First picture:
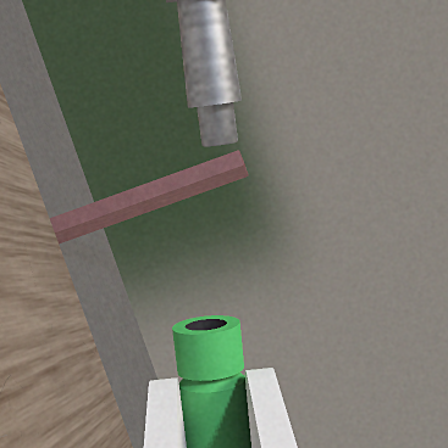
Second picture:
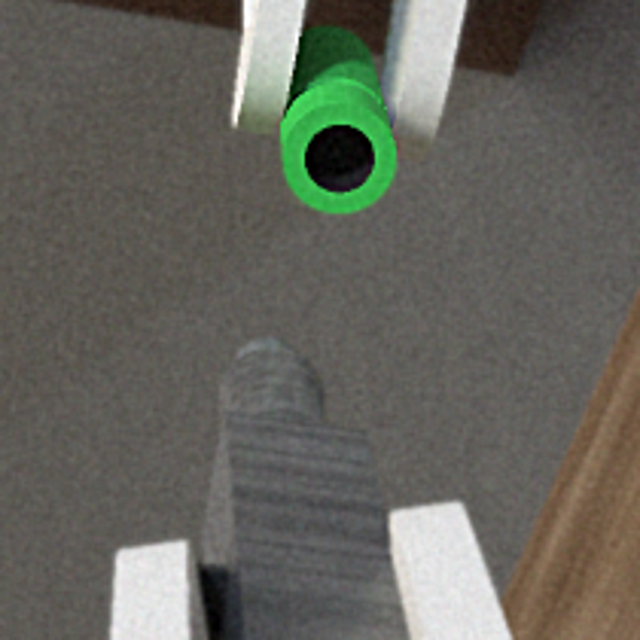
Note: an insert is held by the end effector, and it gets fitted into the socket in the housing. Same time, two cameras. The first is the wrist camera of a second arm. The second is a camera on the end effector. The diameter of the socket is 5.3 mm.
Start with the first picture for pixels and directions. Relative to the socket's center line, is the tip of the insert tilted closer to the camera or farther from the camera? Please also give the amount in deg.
0°
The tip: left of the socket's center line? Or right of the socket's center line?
Right
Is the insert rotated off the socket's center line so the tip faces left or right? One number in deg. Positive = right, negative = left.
+2
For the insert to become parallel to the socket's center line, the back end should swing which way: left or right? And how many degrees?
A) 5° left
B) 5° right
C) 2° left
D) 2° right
D
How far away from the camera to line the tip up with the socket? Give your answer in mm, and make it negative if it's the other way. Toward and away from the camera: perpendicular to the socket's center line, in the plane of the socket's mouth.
-9
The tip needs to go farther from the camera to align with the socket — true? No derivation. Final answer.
No
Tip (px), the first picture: (220, 144)
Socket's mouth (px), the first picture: (206, 324)
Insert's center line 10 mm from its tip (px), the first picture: (209, 62)
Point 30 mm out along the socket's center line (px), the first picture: (179, 74)
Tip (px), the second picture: (267, 368)
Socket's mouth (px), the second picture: (339, 158)
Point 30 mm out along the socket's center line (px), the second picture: (362, 295)
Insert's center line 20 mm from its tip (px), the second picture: (285, 496)
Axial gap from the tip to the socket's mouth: 21 mm
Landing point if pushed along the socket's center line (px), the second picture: (262, 265)
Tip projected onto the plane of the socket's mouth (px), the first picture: (235, 303)
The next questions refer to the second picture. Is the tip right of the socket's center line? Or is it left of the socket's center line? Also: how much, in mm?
7 mm left
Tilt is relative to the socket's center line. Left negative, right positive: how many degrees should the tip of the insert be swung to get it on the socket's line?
2°
